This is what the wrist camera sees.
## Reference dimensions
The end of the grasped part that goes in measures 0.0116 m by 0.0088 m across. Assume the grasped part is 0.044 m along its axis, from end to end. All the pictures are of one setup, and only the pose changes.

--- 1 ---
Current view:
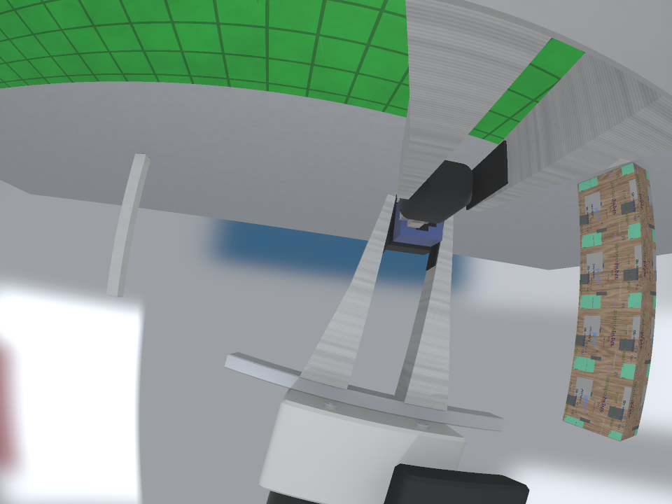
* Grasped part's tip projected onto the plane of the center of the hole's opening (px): [413, 214]
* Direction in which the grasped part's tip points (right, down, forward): [-0.03, 0.14, 0.99]

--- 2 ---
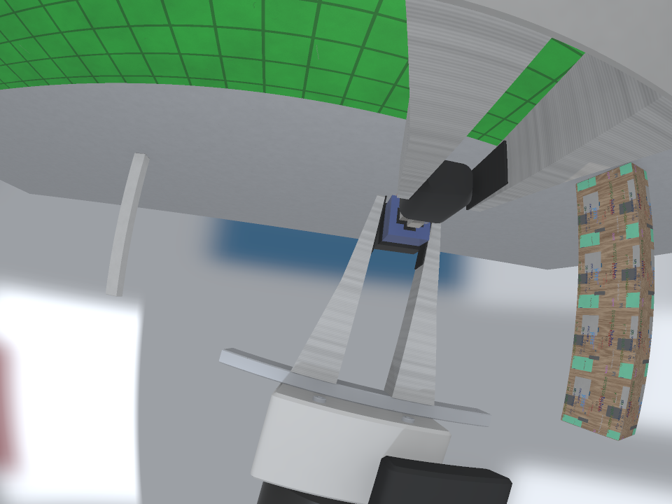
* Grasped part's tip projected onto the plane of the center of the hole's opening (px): [410, 217]
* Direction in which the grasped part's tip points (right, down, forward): [-0.03, 0.14, 0.99]

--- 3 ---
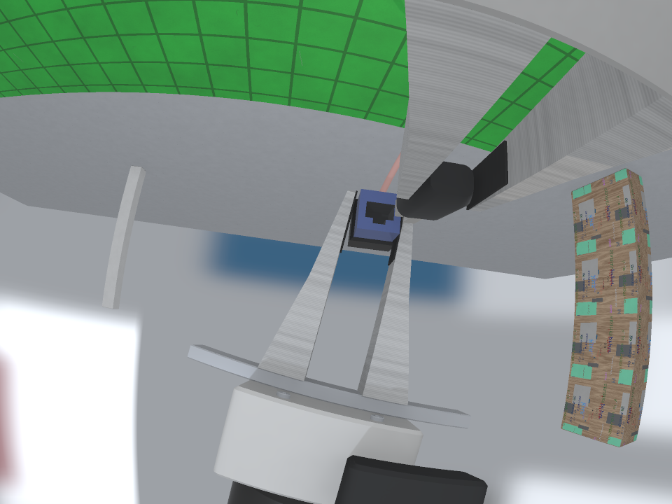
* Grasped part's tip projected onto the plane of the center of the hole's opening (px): [406, 213]
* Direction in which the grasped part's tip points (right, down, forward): [-0.09, 0.09, 0.99]
